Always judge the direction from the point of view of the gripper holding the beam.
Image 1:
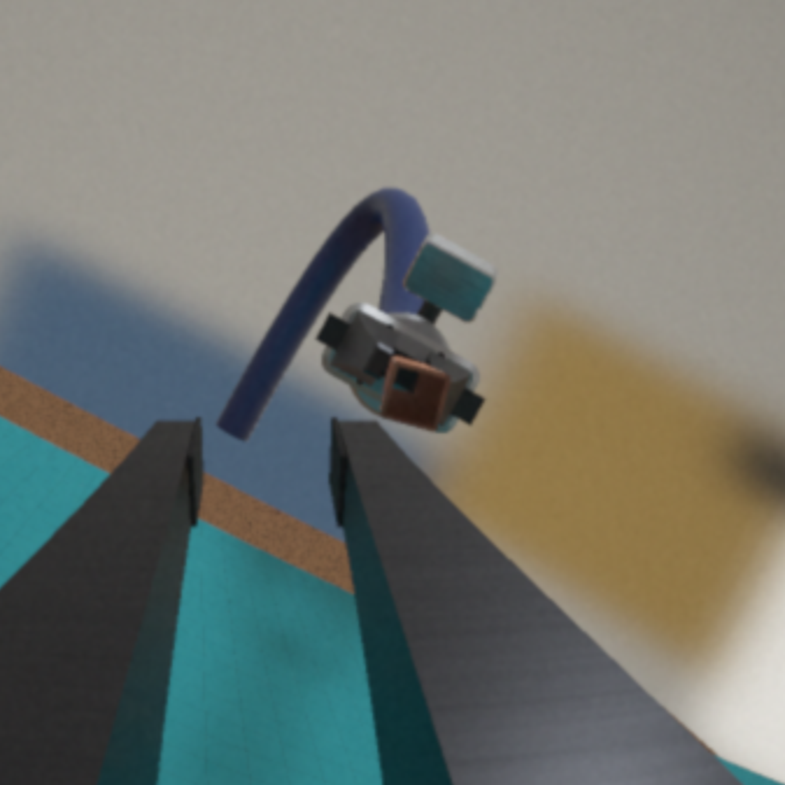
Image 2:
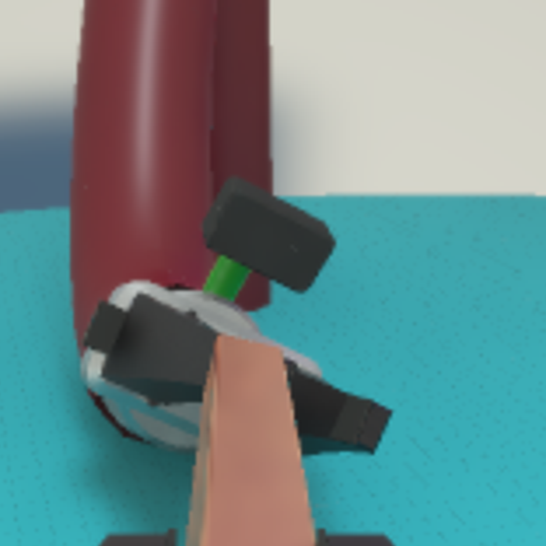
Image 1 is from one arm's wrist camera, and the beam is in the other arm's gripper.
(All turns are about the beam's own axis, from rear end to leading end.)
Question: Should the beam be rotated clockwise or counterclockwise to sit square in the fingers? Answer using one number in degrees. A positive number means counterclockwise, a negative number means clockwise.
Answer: 14
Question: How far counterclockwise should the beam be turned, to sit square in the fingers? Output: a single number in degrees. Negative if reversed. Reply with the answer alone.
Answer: 14
